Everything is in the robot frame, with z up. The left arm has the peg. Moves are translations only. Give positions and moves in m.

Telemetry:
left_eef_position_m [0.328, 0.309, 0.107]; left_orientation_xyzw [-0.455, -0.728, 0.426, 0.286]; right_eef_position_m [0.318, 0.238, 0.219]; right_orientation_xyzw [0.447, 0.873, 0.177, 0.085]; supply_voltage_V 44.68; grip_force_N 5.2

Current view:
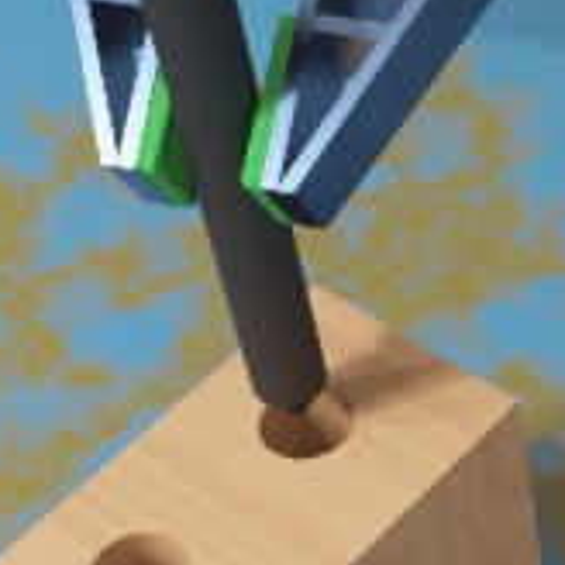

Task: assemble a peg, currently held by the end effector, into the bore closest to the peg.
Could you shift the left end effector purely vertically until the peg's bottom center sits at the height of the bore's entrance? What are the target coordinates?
[0.328, 0.309, 0.106]
